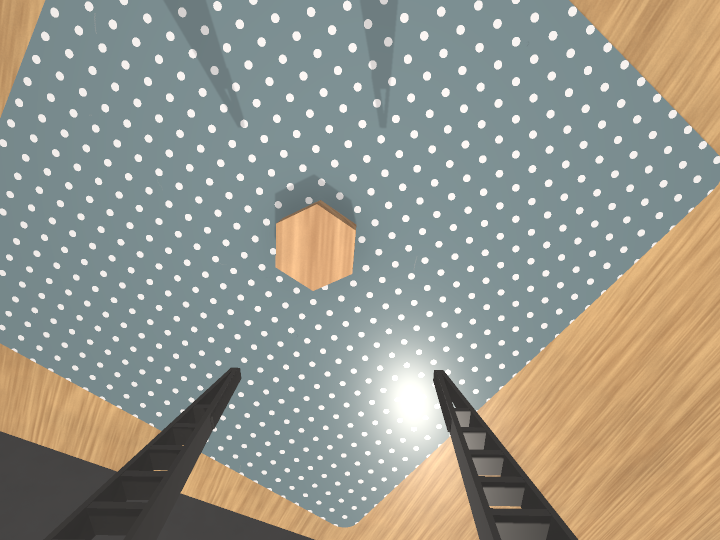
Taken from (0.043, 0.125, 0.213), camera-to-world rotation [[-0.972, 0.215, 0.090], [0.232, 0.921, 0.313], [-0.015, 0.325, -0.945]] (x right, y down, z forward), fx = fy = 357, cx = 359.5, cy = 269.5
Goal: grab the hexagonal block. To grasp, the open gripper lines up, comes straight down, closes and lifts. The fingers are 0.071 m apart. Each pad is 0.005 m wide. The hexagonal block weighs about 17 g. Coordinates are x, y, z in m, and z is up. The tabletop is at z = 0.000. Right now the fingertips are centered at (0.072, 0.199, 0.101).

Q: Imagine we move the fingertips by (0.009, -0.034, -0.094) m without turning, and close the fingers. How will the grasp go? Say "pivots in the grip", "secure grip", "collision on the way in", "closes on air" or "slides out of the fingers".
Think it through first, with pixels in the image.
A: Open fingertips: (259, 233) and (379, 234)
Their height above the table: 0.008 m
Way in: clear.
The fingers overlap it by 0.009 m from their tips.
Width at the pads: 0.044 m
Once gripped, the pads press on it about 5° from head-on.
Weight: about 17 g
Center of mass: (316, 245), 0.007 m horizontally from the middle of where it's gripped
The pads can hold that.
Answer: secure grip

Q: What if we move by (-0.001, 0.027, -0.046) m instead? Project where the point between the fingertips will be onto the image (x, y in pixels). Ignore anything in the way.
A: (359, 362)

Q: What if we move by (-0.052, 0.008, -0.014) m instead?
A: (471, 345)
